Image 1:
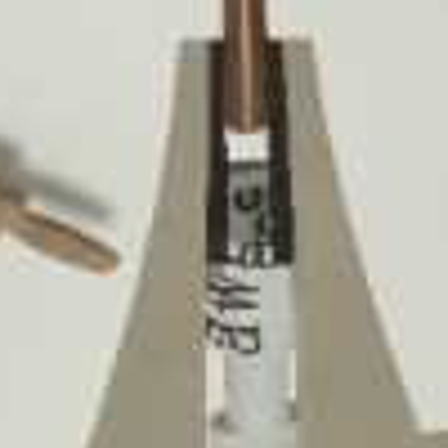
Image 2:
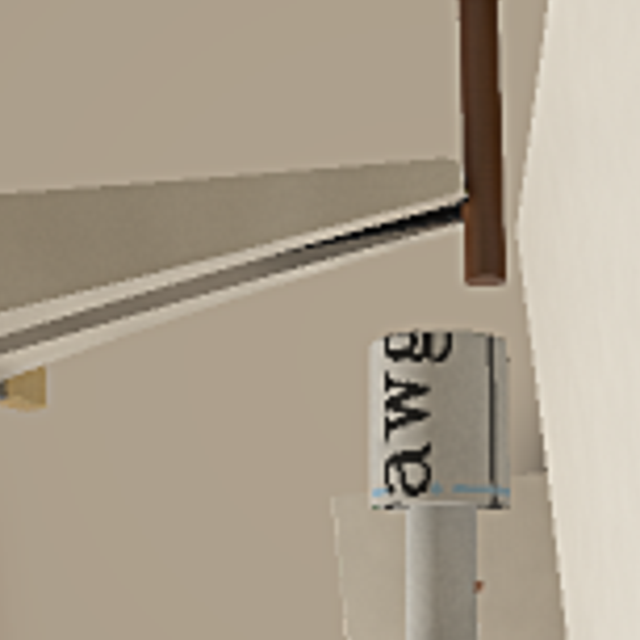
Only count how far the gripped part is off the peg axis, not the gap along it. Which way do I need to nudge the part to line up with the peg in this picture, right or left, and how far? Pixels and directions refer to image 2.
Right, 6.1 mm

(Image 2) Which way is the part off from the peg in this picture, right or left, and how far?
Left, 6.1 mm

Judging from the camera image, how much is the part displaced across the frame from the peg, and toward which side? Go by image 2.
6.1 mm toward the left
